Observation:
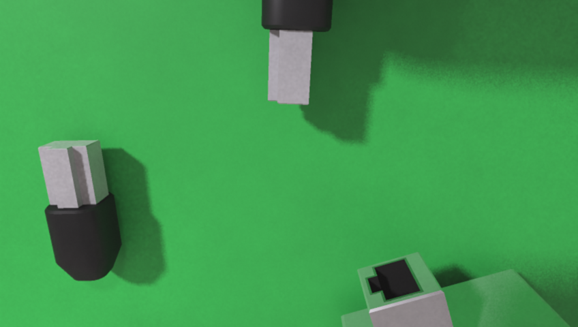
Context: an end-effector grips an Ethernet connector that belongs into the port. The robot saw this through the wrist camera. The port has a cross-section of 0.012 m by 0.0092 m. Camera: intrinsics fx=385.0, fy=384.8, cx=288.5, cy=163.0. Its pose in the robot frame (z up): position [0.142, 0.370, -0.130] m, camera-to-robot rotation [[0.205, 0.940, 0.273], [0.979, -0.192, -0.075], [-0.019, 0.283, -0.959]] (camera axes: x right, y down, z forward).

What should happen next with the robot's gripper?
Swing the Ethernet connector's rear end 21° left, pivoting on its tip. Move the Ethernet connector 9 mm right and 15 mm to the near side. Then push it straight in.
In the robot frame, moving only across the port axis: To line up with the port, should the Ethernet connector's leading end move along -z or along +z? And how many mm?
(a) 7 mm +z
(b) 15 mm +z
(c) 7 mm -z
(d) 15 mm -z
b
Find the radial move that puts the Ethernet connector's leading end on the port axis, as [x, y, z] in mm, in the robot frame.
[-1.1, 9.2, 15.3]
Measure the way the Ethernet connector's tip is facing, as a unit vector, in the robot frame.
[0.97, -0.25, -0.02]
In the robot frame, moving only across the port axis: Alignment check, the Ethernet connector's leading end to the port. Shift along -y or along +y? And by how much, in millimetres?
+y, 9 mm
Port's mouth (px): (395, 278)
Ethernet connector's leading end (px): (293, 100)
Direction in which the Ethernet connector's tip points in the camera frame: [-0.04, 0.95, 0.30]
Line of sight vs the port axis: 55°
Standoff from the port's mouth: 41 mm
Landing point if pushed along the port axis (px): (345, 254)
